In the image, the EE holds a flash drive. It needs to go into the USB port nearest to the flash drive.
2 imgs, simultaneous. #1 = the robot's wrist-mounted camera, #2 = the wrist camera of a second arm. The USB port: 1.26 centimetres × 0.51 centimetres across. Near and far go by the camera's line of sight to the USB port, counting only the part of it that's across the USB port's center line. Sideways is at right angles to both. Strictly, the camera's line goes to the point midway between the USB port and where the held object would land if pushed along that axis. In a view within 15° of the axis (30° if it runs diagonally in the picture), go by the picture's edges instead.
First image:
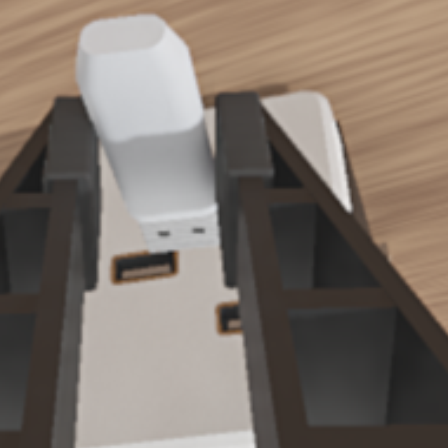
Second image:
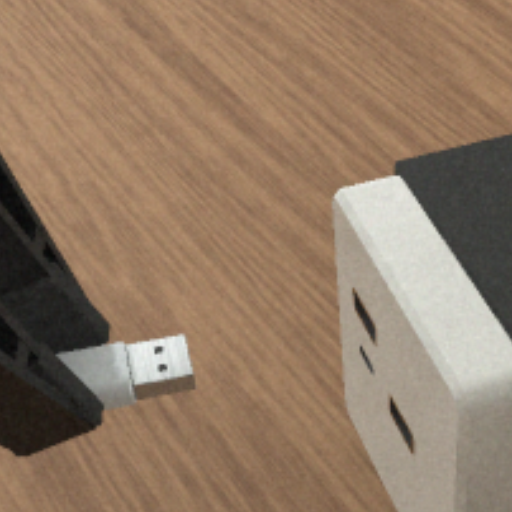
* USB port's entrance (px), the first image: (252, 315)
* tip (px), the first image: (186, 236)
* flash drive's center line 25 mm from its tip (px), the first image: (159, 152)
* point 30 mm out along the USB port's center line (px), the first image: (213, 239)
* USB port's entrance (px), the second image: (364, 317)
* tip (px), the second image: (190, 361)
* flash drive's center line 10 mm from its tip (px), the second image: (140, 370)
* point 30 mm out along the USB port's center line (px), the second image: (230, 354)
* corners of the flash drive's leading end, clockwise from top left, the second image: (184, 333), (193, 374), (196, 389), (187, 349)
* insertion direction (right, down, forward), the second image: [0.91, -0.28, 0.29]
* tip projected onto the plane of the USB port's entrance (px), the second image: (368, 312)
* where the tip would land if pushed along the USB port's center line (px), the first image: (240, 335)
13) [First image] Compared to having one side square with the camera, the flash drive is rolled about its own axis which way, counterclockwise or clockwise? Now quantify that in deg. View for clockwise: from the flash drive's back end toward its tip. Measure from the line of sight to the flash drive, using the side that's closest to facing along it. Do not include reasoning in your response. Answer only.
14° clockwise
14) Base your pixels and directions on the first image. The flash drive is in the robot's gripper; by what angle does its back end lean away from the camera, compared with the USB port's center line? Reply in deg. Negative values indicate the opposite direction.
-3
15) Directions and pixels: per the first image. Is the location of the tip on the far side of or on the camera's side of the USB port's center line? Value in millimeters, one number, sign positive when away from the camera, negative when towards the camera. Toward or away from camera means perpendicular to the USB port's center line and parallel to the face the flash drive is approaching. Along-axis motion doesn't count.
-2.4
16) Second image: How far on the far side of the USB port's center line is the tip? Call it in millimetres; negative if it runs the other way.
-4.4
